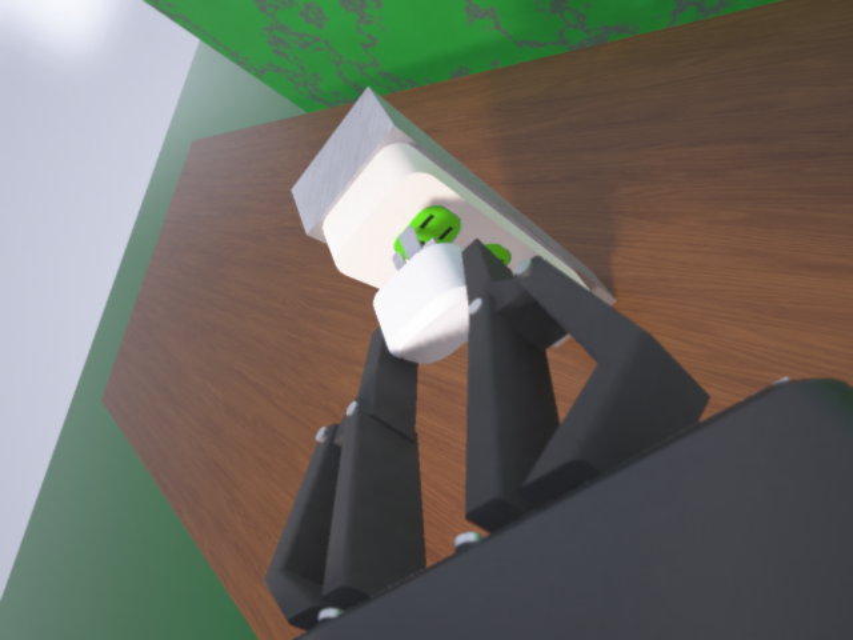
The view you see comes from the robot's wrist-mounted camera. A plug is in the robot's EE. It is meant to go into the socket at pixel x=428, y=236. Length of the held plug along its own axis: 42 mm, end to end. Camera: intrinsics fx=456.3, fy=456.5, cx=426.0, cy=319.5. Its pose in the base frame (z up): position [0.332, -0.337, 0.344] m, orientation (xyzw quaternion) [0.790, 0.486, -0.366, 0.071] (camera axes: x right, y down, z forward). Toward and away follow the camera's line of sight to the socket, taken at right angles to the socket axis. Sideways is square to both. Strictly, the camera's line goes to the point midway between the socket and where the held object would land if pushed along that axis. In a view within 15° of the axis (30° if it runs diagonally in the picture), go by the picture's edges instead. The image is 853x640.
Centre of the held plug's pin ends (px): (407, 246)
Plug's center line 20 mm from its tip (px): (424, 284)
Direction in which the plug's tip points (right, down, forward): [-0.33, -0.77, 0.55]
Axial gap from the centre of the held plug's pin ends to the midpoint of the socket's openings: 0.0152 m
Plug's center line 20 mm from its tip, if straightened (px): (426, 282)
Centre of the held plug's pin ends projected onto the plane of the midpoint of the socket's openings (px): (394, 221)
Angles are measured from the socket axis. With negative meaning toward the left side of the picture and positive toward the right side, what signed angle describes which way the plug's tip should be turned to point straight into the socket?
-3°
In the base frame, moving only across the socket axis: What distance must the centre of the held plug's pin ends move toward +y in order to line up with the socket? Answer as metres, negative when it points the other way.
+0.0018
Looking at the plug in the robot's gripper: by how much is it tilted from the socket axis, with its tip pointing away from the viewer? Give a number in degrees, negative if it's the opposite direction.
-1
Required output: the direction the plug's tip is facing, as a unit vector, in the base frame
[-1.00, -0.09, 0.00]
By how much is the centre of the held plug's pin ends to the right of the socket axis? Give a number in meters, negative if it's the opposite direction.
-0.0092
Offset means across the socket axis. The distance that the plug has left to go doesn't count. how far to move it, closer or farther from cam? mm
farther, 16.7 mm
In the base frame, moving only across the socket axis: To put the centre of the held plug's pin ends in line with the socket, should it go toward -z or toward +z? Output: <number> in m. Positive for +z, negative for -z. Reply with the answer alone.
-0.0190
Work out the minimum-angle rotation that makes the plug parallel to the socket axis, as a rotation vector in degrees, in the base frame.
[0, 0, 3]
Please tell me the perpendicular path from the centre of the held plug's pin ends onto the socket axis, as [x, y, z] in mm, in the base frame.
[-0.3, 1.8, -19.0]
